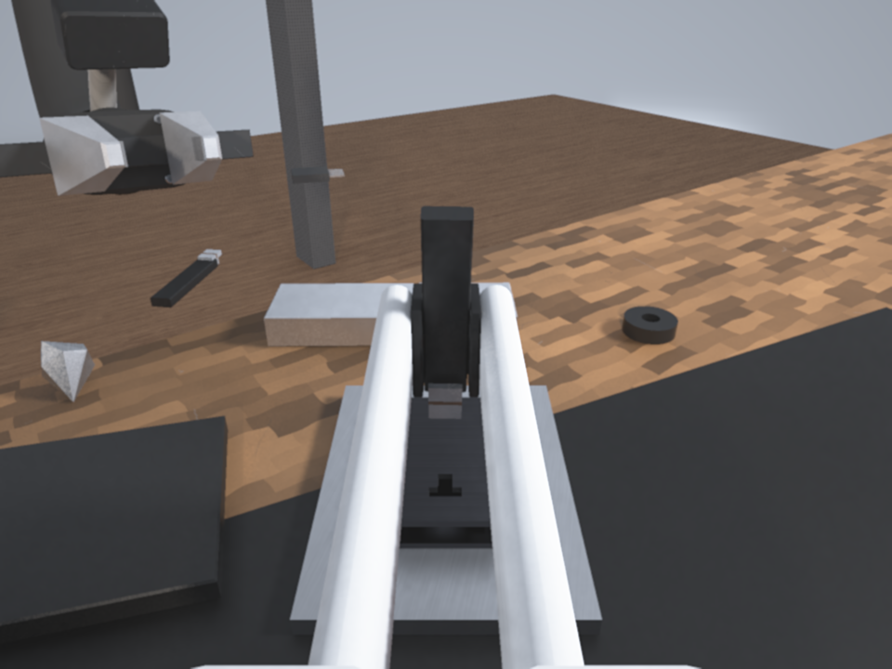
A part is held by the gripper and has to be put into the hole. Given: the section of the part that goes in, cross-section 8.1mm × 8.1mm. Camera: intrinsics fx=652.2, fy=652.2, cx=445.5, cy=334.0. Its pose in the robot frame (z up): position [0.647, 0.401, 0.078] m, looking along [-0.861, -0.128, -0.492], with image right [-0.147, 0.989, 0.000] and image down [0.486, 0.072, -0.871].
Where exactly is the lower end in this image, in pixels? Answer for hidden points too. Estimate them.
(445, 406)
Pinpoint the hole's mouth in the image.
(445, 484)
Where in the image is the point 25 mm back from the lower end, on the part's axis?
(446, 334)
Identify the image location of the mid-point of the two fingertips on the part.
(445, 325)
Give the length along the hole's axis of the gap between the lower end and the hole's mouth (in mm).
29.7
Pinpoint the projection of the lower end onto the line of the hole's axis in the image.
(445, 397)
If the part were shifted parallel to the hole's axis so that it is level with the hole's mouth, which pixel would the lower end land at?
(445, 494)
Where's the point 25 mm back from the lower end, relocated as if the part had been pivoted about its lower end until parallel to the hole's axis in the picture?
(445, 320)
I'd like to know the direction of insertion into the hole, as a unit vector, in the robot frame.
[0.00, 0.00, -1.00]
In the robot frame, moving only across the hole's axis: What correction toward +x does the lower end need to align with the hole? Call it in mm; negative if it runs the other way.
-3.9
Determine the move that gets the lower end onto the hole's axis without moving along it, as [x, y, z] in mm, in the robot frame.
[-3.9, -0.6, 0.0]
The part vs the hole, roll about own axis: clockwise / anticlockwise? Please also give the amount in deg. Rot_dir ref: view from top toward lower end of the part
1 degree clockwise
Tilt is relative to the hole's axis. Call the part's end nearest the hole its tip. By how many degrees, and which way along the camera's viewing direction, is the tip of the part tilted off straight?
13° away from the camera
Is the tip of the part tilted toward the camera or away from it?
away
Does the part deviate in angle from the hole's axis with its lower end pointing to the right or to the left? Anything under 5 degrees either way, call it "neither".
neither
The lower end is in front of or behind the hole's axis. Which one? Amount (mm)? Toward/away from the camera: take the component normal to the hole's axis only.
3.9 mm in front
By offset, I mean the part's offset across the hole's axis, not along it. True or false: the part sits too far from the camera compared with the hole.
False
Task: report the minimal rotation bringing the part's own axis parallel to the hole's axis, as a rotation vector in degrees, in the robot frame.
[2, -13, 0]
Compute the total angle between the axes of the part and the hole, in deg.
13
